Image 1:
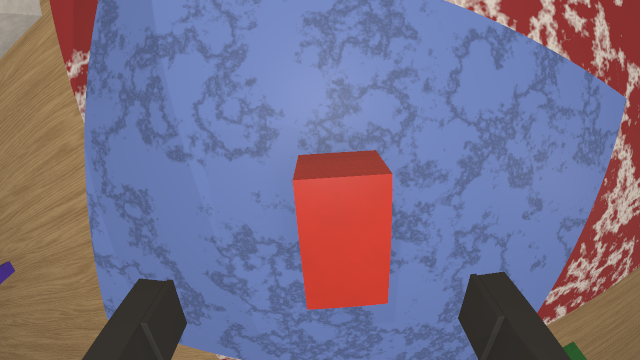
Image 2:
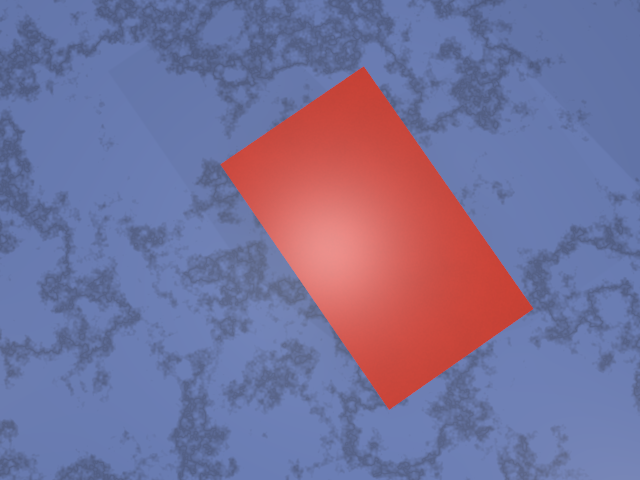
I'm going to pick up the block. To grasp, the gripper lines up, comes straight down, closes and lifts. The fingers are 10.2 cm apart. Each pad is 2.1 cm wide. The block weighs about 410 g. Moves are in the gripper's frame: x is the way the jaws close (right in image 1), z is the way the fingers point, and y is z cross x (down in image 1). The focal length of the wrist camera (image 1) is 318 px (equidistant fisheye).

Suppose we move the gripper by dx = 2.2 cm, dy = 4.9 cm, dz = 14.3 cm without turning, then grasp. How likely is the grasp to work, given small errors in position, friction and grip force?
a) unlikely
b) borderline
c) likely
c

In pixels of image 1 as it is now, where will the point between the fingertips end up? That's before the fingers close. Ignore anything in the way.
(348, 231)

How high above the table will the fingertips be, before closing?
3.1 cm

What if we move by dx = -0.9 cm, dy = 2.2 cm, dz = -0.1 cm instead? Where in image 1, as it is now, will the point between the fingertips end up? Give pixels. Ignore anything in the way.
(300, 352)

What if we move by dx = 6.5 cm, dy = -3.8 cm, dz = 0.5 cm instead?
(513, 193)

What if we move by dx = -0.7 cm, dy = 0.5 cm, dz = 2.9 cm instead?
(305, 271)

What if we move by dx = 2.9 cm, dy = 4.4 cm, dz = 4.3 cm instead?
(377, 312)

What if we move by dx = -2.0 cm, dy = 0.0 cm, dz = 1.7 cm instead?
(269, 278)

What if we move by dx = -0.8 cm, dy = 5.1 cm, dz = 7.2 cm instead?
(309, 291)

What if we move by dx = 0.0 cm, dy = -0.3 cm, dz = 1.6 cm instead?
(321, 271)

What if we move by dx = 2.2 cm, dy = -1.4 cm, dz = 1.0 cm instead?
(386, 256)
